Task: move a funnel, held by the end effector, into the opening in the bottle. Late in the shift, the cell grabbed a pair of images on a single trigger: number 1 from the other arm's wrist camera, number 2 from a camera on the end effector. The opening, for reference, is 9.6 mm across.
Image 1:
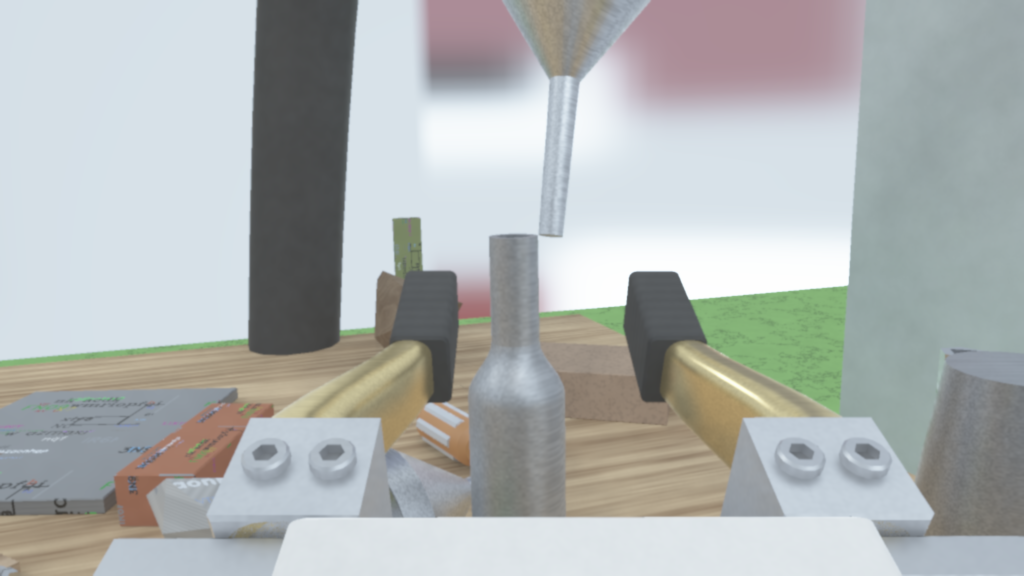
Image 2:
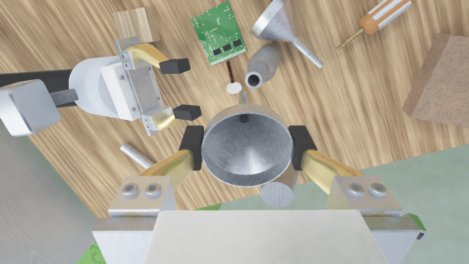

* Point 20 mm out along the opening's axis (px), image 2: x=249, y=87
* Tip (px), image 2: x=242, y=94
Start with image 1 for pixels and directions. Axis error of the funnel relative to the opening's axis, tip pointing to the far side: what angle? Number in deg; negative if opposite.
-12.8
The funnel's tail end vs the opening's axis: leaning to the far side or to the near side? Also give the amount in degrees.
Far side, 12.8°
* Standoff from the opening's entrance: 0.9 mm
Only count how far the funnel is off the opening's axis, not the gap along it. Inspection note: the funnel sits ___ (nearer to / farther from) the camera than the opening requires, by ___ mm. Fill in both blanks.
Nearer to, 10.2 mm
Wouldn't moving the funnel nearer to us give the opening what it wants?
No
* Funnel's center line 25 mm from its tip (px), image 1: x=558, y=145
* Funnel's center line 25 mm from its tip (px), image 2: x=243, y=107
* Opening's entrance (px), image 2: x=253, y=80
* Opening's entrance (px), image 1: x=513, y=236
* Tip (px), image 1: x=550, y=235
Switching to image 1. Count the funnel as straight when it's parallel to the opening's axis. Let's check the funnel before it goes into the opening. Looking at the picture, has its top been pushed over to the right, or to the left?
Right
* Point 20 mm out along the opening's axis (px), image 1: x=512, y=165
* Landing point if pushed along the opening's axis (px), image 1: x=550, y=239
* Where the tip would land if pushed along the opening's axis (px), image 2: x=242, y=93
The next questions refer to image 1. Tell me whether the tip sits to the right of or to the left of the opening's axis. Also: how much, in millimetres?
Right, 10.4 mm
